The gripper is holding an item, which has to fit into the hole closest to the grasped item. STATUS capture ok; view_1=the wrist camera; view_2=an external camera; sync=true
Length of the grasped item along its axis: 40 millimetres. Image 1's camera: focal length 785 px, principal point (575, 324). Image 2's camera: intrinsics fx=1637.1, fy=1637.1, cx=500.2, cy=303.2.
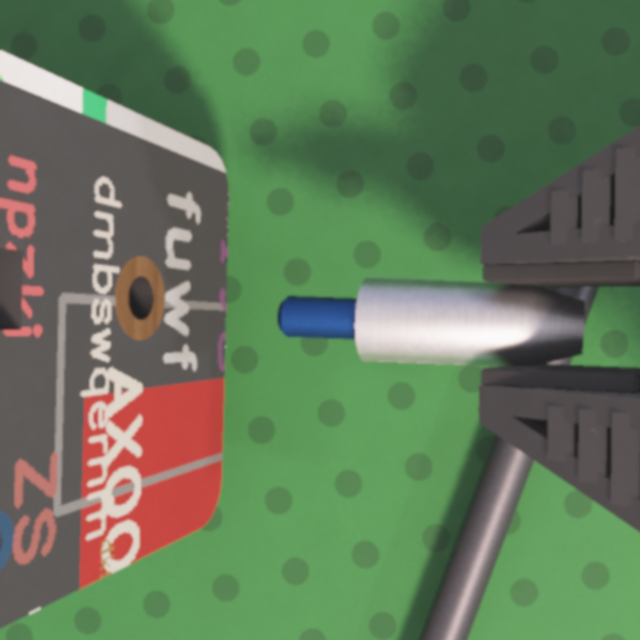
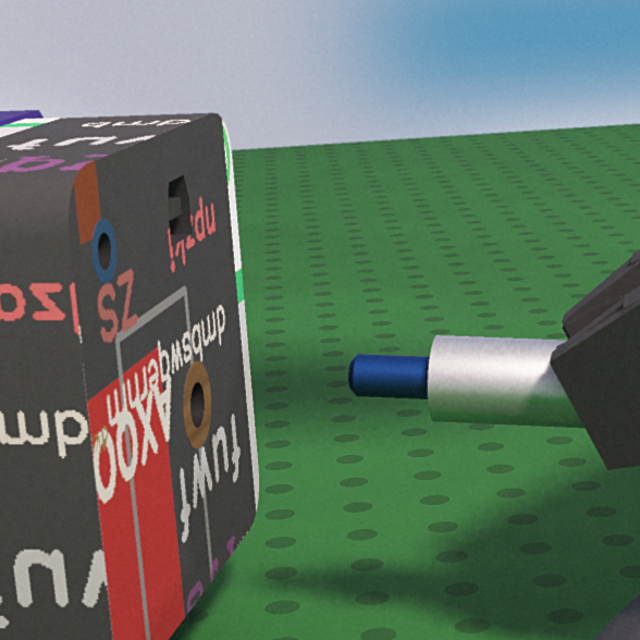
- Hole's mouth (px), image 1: (141, 298)
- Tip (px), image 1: (282, 316)
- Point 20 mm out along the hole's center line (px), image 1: (283, 301)
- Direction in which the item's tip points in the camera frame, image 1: [-1.00, -0.04, -0.02]
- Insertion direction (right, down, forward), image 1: [-1.00, -0.02, 0.03]
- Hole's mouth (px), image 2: (197, 404)
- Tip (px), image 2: (351, 374)
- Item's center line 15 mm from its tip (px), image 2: (466, 379)
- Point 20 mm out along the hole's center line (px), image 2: (344, 403)
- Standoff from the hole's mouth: 21.7 mm
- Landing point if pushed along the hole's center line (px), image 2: (189, 376)
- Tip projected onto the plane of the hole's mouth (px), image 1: (121, 312)
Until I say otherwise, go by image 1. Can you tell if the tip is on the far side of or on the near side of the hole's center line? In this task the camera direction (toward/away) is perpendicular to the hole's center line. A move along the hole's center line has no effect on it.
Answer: Near side
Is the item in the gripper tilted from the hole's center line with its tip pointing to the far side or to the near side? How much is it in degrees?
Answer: Near side, 3°
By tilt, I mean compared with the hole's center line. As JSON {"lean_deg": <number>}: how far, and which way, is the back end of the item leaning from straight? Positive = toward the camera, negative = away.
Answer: {"lean_deg": -3}
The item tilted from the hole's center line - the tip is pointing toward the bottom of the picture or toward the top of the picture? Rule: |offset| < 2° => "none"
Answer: none
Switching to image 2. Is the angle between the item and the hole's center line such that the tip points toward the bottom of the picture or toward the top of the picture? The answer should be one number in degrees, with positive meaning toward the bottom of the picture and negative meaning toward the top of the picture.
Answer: -3
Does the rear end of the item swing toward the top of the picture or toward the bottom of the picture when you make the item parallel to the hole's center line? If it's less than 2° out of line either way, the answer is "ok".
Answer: Up
